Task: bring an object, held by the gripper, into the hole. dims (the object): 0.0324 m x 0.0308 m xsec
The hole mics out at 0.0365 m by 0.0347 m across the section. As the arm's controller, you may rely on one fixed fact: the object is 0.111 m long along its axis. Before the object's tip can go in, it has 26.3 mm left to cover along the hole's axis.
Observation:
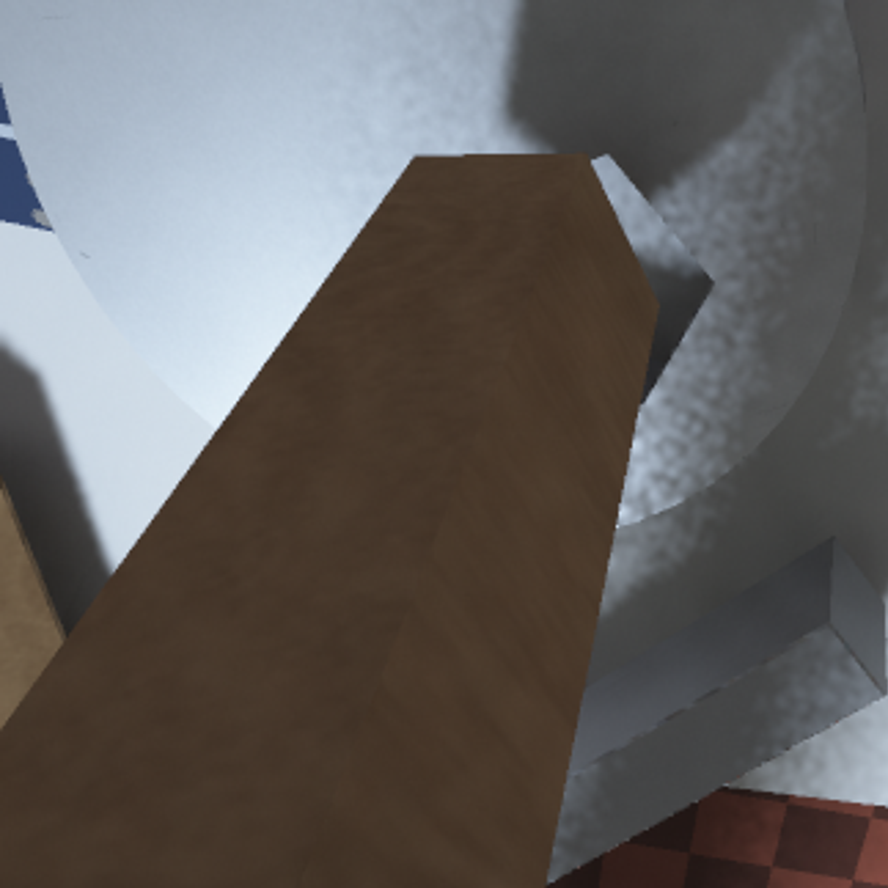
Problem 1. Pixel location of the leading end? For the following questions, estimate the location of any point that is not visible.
(525, 267)
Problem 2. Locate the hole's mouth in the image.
(587, 287)
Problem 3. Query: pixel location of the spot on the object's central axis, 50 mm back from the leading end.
(431, 490)
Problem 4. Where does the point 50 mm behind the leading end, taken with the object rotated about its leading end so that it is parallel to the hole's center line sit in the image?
(380, 396)
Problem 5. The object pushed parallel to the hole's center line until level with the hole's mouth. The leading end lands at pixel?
(570, 226)
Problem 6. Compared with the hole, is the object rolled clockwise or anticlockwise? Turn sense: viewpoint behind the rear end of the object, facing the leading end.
clockwise
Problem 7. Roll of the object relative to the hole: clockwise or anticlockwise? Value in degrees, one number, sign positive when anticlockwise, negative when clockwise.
-20
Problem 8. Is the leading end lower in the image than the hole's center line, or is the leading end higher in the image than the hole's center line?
higher
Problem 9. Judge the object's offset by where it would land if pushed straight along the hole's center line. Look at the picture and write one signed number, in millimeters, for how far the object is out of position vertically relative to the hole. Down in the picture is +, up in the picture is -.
-8.6 mm
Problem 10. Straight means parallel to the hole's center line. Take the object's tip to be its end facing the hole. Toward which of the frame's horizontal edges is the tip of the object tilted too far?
Toward the top edge
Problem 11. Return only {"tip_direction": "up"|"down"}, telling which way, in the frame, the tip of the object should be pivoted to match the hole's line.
{"tip_direction": "down"}
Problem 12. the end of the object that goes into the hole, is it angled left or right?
left
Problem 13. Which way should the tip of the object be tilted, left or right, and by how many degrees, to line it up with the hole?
Right, 3 degrees
